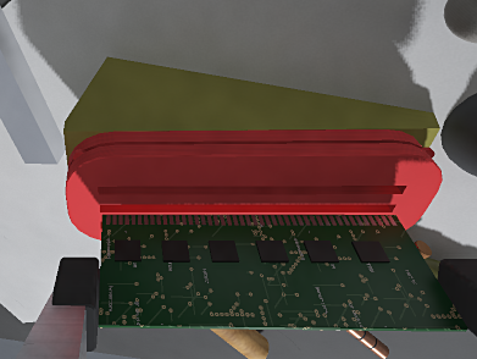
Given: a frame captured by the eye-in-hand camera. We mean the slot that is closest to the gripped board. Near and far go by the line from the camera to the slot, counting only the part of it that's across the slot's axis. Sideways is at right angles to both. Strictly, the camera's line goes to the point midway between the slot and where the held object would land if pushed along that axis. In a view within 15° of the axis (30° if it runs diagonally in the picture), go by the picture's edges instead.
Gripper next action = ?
It's lined up and straight, so guide it straight in.
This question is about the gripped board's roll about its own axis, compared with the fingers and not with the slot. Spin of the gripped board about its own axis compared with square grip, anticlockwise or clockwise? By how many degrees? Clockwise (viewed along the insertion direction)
0°
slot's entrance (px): [244, 208]
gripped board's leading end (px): [246, 215]
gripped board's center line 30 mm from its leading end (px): [275, 313]
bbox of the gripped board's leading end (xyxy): [109, 214, 388, 217]
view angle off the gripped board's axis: 55°
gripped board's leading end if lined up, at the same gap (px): [247, 215]
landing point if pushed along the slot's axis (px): [244, 208]
